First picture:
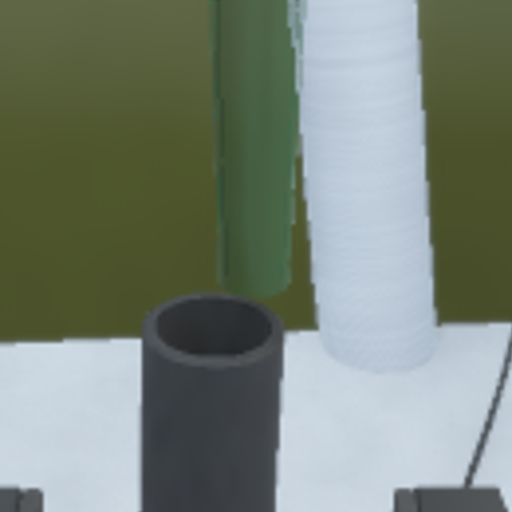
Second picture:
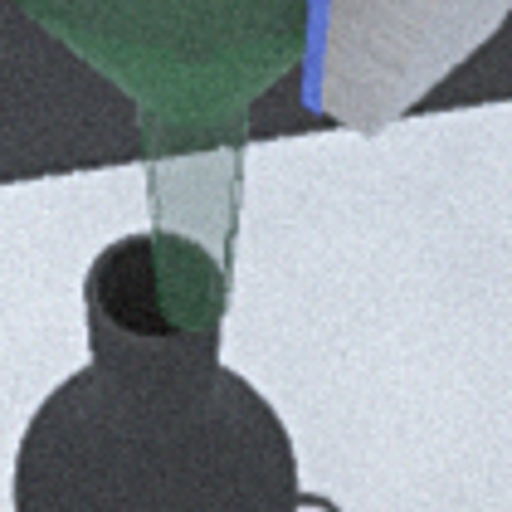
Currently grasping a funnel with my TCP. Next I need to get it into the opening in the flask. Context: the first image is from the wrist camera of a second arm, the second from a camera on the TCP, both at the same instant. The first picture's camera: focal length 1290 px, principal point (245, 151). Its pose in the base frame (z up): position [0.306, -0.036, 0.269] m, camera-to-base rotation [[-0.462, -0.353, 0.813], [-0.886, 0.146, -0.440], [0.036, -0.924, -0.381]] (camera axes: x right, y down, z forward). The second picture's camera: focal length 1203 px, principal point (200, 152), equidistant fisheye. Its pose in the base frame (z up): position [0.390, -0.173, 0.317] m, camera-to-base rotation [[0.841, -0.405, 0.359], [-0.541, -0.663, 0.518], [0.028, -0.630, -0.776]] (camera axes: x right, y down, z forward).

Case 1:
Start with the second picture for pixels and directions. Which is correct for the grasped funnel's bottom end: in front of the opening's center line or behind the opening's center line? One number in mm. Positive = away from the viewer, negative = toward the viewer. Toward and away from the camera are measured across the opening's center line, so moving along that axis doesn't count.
-4.6
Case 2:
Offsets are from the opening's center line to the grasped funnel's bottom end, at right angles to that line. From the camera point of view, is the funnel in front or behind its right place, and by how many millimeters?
In front, 4.6 mm
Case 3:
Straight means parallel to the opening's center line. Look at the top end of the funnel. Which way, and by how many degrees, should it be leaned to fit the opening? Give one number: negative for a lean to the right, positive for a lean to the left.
-2°
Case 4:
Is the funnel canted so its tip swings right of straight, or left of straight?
Right
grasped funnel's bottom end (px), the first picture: (254, 280)
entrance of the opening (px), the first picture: (213, 326)
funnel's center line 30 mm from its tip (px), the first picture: (256, 61)
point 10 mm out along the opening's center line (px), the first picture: (215, 256)
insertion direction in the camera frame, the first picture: [-0.04, 0.92, 0.38]
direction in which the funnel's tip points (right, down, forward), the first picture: [-0.01, 0.91, 0.40]
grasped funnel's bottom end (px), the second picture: (195, 300)
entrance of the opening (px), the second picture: (154, 286)
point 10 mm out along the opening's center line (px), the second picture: (154, 242)
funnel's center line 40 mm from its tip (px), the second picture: (193, 73)
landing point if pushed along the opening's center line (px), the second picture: (194, 318)
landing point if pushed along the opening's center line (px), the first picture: (252, 309)
